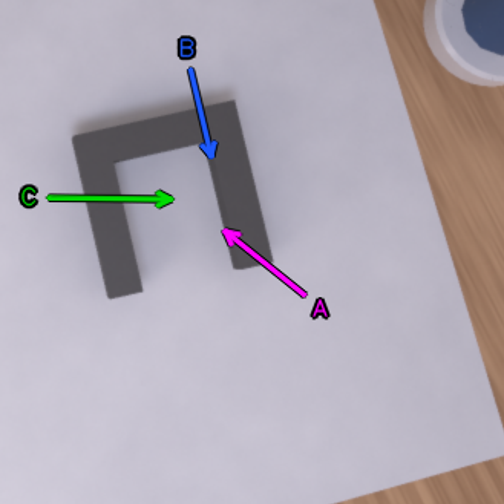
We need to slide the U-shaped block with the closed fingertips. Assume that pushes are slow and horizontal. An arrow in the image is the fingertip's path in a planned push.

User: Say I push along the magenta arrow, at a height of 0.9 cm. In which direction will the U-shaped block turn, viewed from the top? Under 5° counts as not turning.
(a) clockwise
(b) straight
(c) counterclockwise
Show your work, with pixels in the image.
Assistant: The push goes from (304, 294) to (225, 231).
In the image, it goes mostly left.
The center of mass is at (167, 184).
The push's line passes through the center of mass.
Pushing left, through the center of mass, slides it with almost no turn.
Answer: b
